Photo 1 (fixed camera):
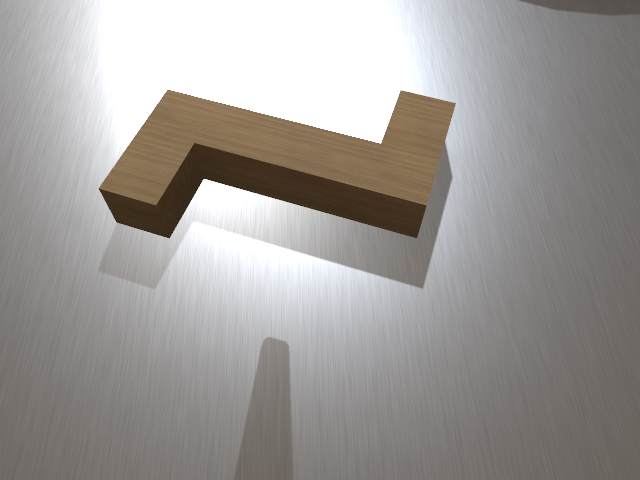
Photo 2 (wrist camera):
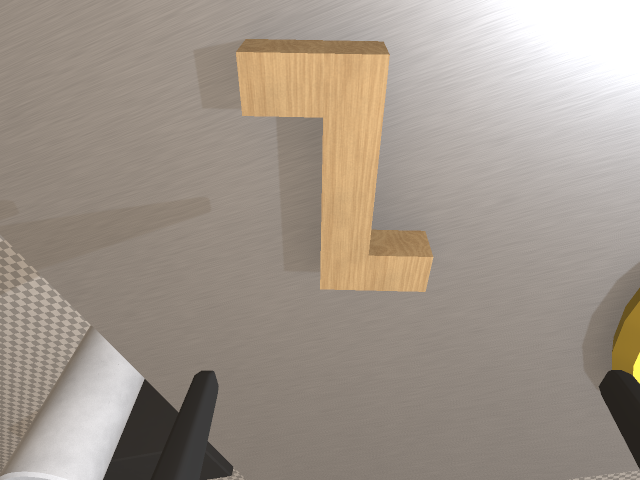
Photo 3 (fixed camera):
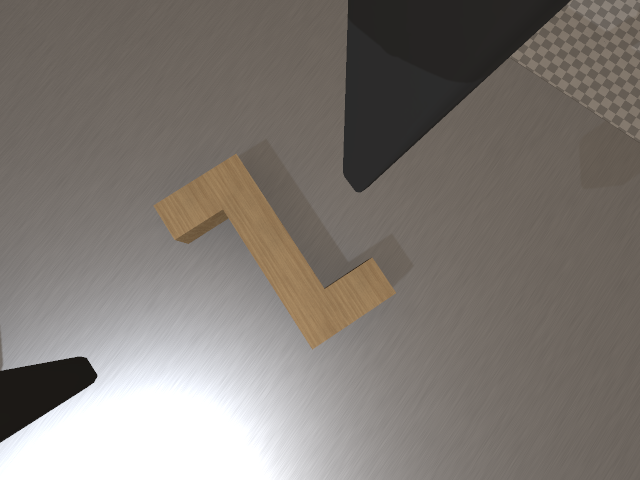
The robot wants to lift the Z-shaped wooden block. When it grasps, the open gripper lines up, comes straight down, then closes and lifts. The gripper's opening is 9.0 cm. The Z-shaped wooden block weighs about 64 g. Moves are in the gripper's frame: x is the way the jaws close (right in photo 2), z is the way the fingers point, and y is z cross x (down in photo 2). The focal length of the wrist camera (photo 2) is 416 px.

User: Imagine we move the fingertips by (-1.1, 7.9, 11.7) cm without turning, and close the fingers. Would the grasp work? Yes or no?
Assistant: No
